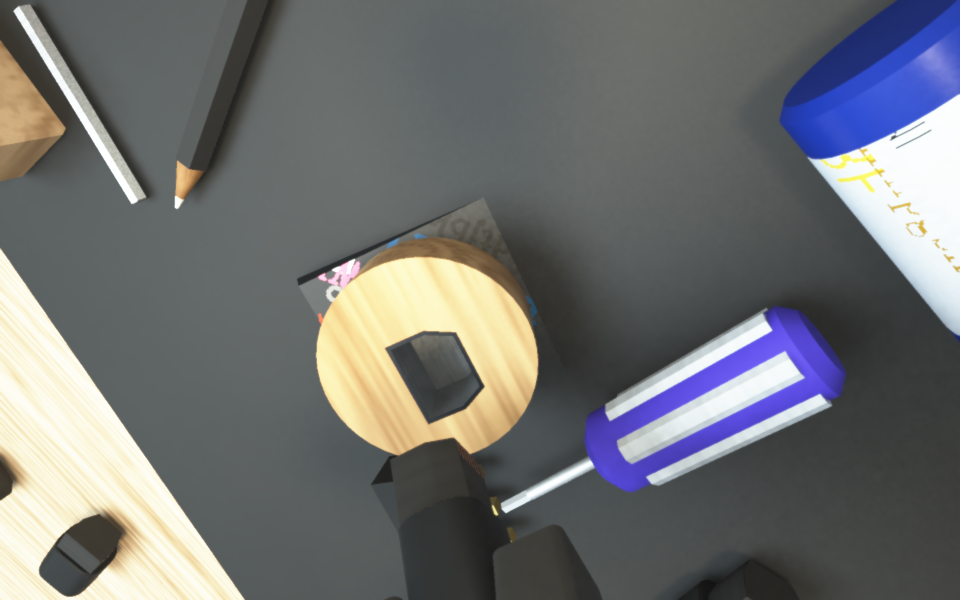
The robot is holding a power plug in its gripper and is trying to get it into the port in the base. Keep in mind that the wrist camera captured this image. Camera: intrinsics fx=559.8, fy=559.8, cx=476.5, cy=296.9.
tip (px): (439, 464)
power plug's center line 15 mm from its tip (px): (454, 530)
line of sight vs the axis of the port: 26.8 degrees
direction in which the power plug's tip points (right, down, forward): [-0.24, -0.63, 0.74]
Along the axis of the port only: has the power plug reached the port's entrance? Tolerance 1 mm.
no
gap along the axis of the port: 12 mm
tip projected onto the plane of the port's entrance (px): (444, 433)
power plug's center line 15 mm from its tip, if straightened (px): (431, 512)
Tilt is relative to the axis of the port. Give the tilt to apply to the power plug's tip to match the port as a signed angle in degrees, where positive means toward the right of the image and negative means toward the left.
+20.0°
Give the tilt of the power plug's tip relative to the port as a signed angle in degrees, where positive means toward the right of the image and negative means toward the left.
-20.0°
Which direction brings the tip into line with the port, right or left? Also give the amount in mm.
4 mm left
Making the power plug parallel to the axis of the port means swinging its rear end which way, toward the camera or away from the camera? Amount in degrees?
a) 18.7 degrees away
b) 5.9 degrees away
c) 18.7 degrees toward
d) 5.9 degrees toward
c
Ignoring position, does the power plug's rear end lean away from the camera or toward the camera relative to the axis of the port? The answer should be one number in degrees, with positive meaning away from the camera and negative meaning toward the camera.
18.7
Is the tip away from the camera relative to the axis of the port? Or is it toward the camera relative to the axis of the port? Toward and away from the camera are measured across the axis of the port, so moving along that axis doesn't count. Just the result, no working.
away
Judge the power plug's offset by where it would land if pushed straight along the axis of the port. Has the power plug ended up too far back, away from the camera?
Yes
